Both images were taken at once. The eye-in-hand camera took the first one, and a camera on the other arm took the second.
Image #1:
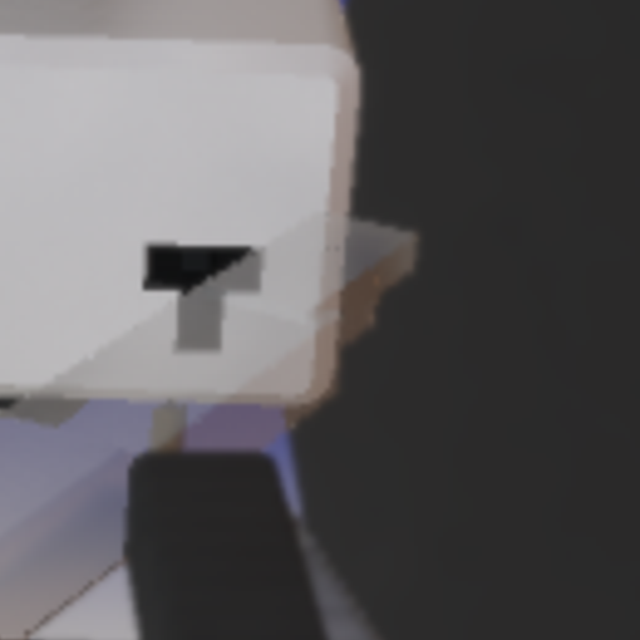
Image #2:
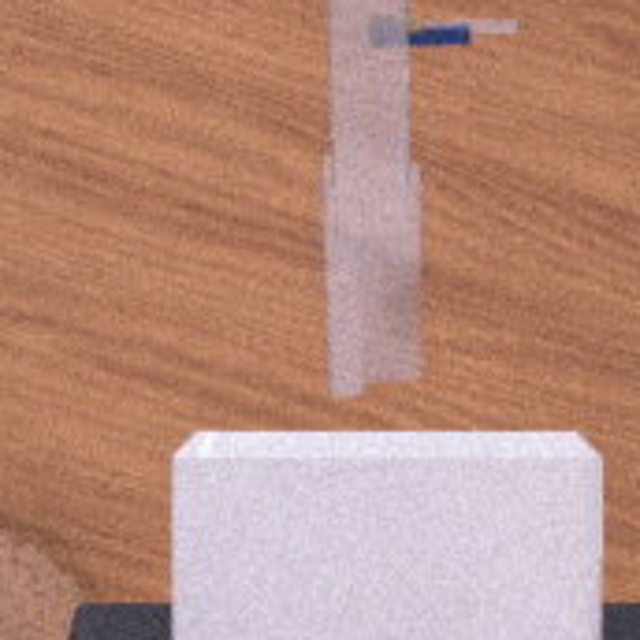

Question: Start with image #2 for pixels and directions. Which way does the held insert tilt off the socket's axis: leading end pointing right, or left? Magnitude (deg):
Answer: 1° right
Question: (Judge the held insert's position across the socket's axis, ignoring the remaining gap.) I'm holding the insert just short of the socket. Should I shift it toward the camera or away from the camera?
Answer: I should shift it toward the camera.
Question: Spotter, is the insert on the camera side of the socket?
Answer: No
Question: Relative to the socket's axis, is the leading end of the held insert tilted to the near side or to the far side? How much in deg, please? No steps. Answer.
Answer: 30° to the far side
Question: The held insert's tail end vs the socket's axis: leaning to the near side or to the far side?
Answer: Near side
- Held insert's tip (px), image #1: (364, 270)
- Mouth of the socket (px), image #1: (201, 299)
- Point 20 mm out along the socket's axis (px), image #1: (212, 431)
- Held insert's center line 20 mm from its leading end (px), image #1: (222, 370)
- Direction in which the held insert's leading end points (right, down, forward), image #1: [0.55, -0.35, 0.75]
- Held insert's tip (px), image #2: (375, 375)
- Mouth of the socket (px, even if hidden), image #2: (445, 440)
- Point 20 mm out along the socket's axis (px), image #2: (446, 158)
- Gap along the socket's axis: 5.3 mm
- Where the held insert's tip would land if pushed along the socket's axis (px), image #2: (375, 444)
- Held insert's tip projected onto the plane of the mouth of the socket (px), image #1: (357, 239)
